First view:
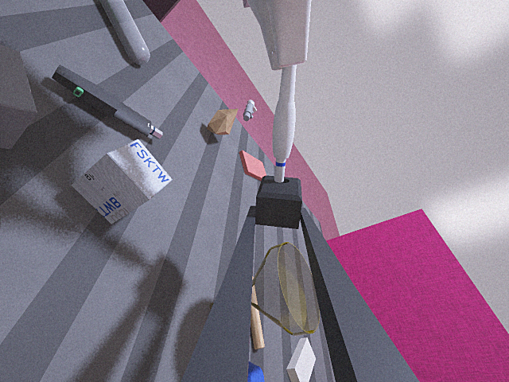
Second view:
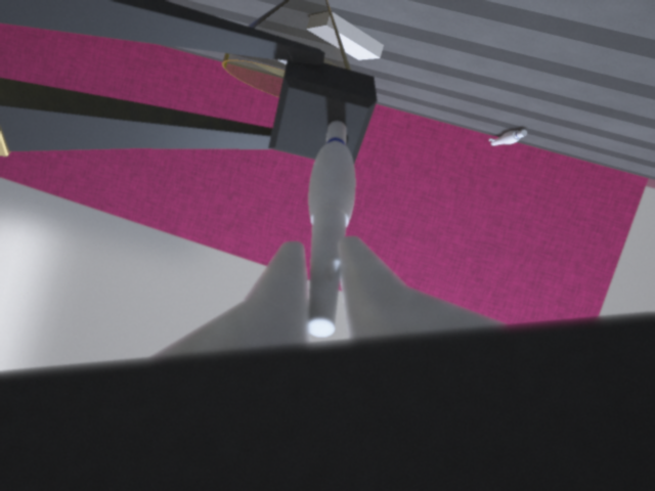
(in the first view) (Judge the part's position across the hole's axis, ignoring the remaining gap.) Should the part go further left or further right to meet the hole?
right

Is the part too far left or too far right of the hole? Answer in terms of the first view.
left

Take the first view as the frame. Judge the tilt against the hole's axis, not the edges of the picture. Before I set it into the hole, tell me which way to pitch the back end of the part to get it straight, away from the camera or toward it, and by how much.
Away from the camera by 2°

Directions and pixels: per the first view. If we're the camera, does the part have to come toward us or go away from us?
away from us

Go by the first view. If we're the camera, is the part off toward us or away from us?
toward us

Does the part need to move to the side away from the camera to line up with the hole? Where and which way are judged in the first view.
Yes
